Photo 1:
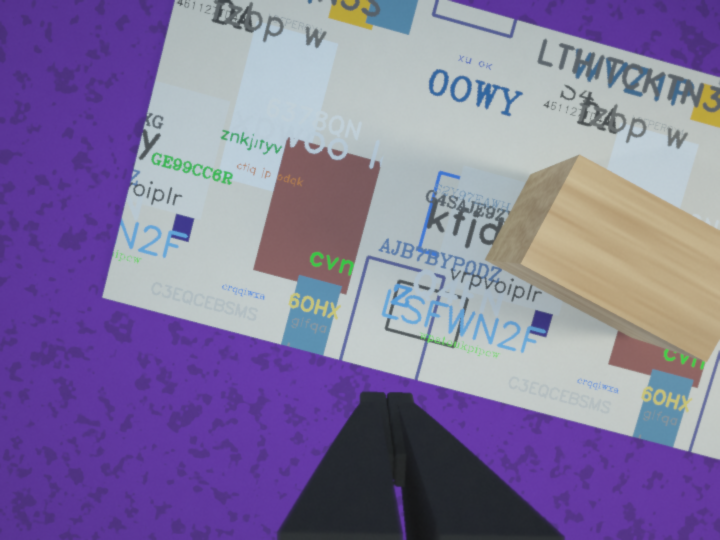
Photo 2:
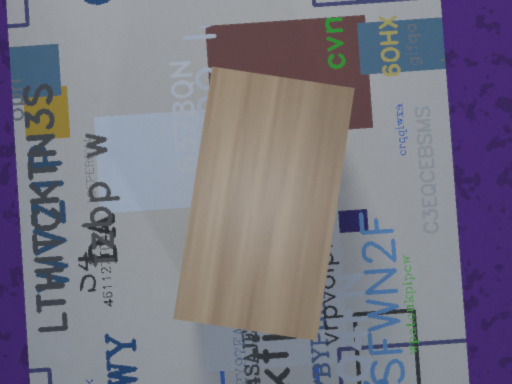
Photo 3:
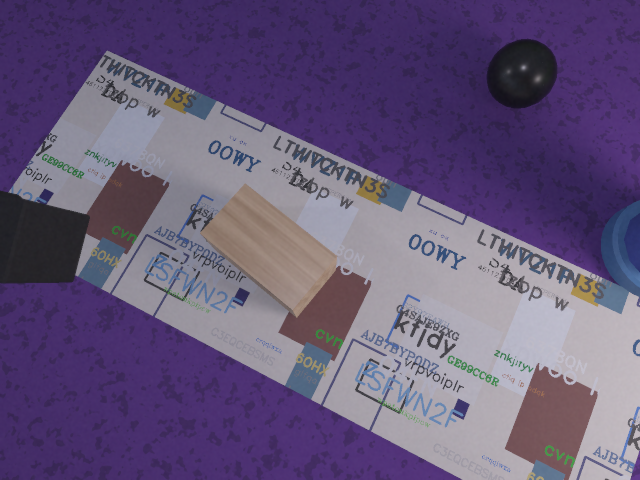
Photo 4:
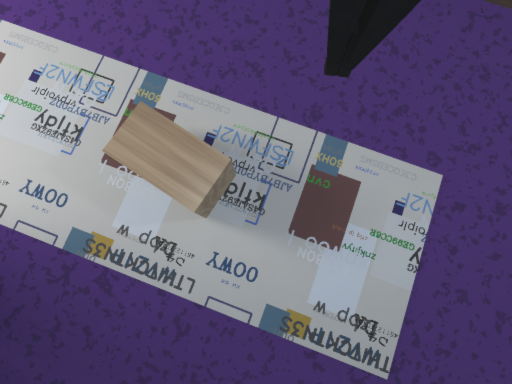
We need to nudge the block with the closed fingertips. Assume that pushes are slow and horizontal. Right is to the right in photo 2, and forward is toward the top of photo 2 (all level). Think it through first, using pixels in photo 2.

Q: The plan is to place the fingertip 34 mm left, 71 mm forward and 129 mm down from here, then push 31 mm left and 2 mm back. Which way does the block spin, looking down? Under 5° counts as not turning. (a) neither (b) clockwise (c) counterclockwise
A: Center of mass: [263, 203]
Path: [350, 265] to [282, 270]
Looking along the push, its line passes 31 mm left of the center of mass.
Pushing on the left turns it clockwise.
Answer: b
